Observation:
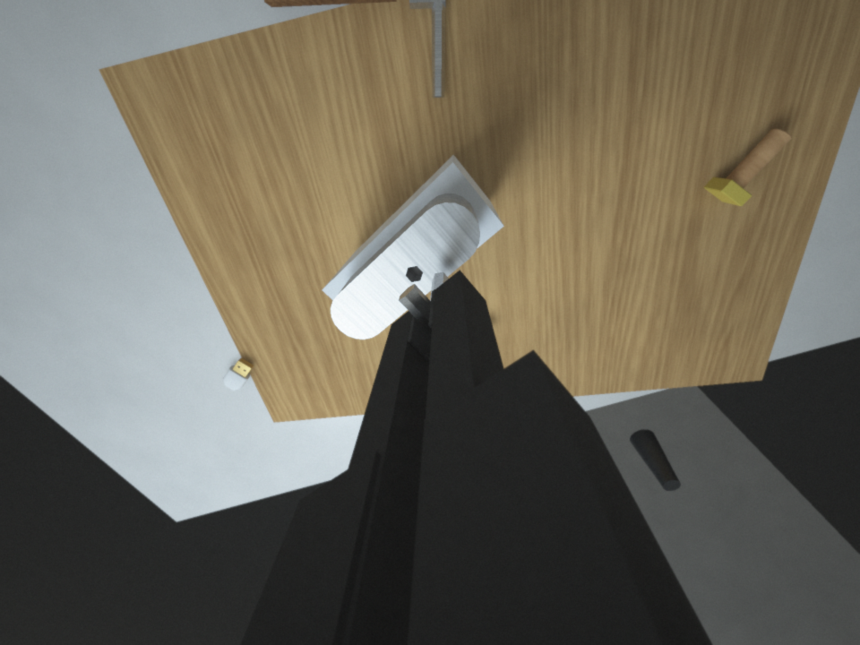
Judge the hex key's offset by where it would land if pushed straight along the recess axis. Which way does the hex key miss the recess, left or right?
right
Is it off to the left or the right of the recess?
right
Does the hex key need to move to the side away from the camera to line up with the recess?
Yes
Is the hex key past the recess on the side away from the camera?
No
